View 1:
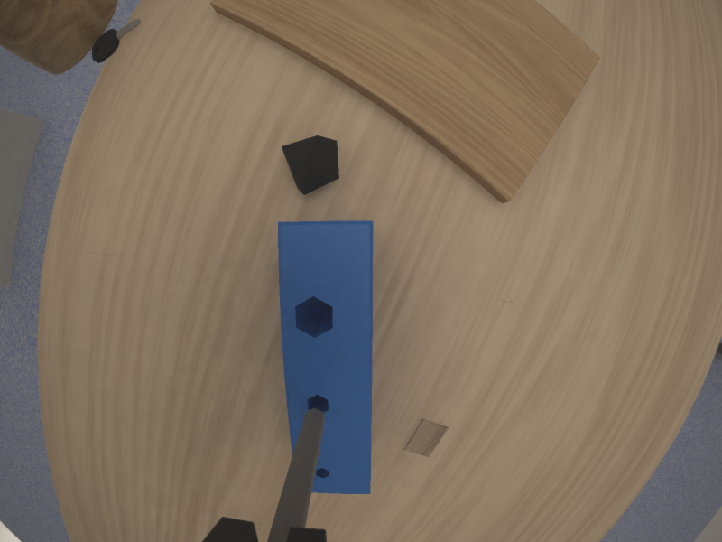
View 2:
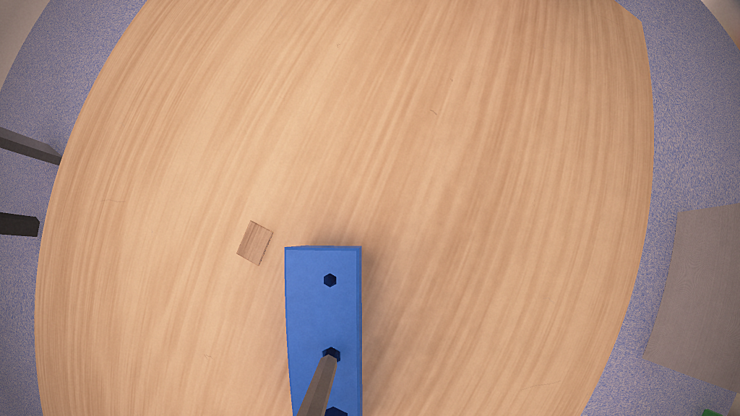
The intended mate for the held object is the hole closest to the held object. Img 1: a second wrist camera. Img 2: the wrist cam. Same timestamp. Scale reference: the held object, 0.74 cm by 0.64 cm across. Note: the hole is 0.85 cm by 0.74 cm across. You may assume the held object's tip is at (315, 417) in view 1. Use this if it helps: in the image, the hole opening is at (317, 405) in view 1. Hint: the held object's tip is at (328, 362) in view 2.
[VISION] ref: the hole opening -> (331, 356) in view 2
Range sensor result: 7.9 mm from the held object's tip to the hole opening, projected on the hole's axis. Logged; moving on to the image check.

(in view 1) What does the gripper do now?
It's lined up and straight, so guide it straight in.
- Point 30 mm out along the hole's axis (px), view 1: (305, 454)
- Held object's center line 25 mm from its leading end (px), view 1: (304, 461)
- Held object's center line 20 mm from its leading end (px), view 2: (321, 385)
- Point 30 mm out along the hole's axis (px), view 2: (320, 388)
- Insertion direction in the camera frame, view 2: [0.00, 0.11, 0.99]
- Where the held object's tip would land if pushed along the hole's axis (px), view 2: (331, 355)
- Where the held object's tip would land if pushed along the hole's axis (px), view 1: (317, 405)

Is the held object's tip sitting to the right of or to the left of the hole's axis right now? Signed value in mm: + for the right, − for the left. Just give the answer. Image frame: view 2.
-0.1

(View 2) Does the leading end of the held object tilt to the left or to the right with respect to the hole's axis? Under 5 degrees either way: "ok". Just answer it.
ok
